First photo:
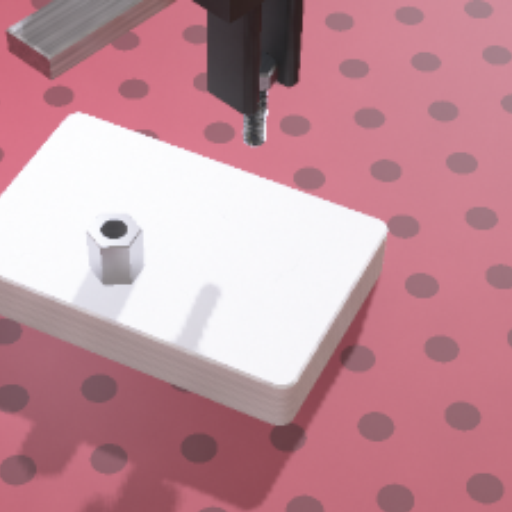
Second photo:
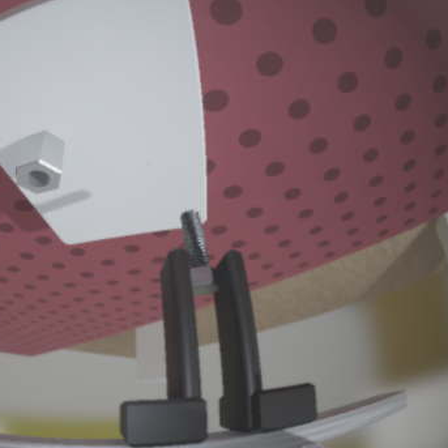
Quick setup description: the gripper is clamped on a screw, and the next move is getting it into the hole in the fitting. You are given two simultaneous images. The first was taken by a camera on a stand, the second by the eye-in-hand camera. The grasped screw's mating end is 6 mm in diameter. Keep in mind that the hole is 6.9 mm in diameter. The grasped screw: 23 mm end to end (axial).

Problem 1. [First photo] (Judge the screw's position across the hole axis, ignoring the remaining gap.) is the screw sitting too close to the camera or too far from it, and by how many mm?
too far from the camera, 24.6 mm
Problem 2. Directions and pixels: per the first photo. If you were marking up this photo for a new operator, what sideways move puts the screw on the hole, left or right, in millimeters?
Left, 36.0 mm
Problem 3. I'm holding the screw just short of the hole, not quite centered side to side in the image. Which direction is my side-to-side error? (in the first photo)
Rightward.
